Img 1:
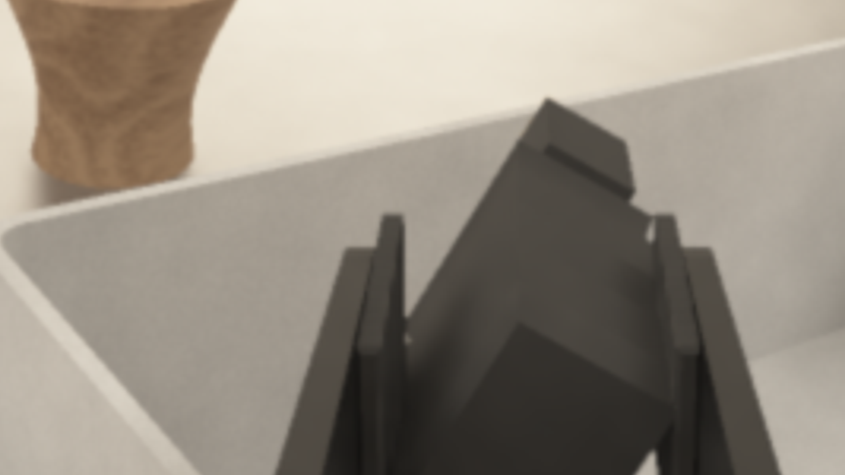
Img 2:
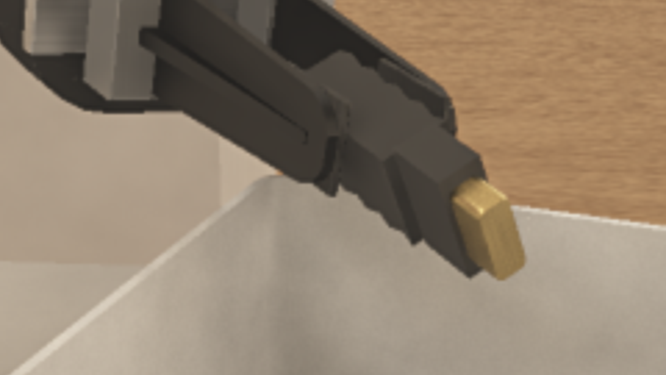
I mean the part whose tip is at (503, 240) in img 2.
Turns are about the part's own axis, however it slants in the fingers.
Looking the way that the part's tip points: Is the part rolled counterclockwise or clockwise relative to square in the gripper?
Clockwise
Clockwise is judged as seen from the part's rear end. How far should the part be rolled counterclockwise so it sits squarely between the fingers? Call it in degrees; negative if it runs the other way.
31
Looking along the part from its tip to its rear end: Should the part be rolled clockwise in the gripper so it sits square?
Yes
